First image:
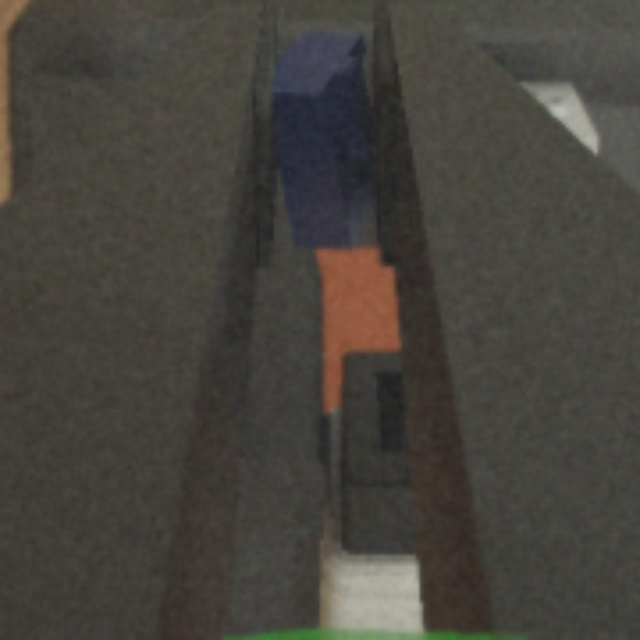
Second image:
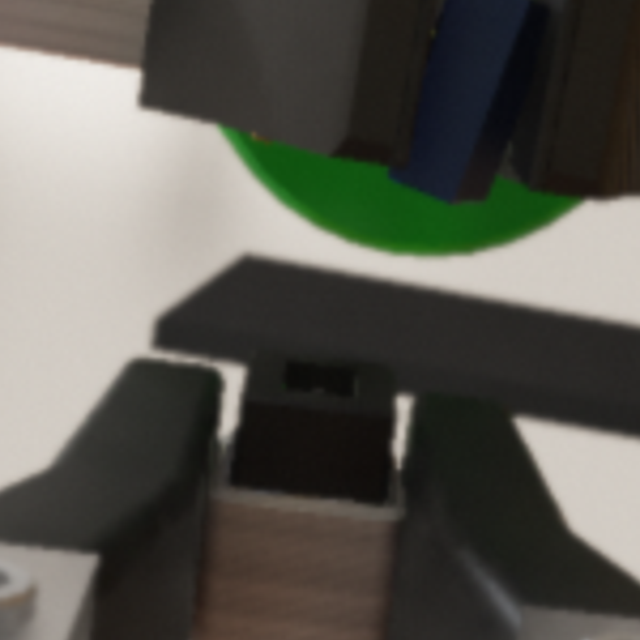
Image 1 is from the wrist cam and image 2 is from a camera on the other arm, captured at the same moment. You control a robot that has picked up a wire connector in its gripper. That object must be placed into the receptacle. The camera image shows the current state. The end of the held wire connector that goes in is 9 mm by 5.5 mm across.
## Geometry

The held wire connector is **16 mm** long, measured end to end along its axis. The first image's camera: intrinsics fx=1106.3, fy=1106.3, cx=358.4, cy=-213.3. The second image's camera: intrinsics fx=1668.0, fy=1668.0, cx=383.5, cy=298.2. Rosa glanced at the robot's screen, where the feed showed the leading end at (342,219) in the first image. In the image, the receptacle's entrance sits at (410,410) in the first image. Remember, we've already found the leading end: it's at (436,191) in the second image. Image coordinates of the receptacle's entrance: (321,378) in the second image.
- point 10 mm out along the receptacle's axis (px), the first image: (416,314)
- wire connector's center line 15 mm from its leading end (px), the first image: (312,69)
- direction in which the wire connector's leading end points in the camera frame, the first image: [0.17, 0.96, 0.23]
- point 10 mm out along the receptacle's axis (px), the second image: (337,255)
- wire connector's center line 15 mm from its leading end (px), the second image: (507,2)
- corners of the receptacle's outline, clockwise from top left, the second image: (286,360), (357,368), (358,398), (282,388)
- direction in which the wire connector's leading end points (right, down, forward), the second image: [-0.34, 0.92, 0.18]
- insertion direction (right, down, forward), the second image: [-0.13, 0.97, 0.20]
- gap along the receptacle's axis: 17 mm
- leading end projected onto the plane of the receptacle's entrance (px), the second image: (406,402)
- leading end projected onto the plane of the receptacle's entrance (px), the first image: (335,376)

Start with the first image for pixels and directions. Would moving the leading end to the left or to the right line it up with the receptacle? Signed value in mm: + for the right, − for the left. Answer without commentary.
7

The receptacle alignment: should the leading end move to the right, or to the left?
right

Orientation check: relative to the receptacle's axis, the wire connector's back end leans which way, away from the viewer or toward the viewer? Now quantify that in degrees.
toward, 1 degree

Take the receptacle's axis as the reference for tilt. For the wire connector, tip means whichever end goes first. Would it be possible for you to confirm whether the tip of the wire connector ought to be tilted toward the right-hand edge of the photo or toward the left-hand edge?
It ought to be tilted toward the left-hand edge.

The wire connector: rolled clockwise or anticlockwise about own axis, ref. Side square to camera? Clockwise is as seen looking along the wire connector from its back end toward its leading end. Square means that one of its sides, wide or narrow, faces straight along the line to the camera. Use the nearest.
clockwise

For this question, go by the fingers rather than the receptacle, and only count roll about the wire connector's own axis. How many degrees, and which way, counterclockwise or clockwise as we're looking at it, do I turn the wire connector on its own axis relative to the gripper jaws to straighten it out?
22 degrees counterclockwise

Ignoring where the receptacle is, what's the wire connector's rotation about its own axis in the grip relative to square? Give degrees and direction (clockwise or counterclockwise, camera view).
22° clockwise

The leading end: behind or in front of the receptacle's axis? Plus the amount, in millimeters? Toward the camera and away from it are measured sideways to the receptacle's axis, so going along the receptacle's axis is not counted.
behind, 3 mm

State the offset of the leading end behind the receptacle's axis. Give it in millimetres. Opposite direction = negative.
3

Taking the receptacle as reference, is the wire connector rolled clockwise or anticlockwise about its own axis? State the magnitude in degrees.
clockwise, 22 degrees

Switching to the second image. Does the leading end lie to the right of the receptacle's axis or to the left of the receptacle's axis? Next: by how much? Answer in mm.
right, 7 mm

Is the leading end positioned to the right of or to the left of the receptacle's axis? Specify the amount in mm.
right, 7 mm

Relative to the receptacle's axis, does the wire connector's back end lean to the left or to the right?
right
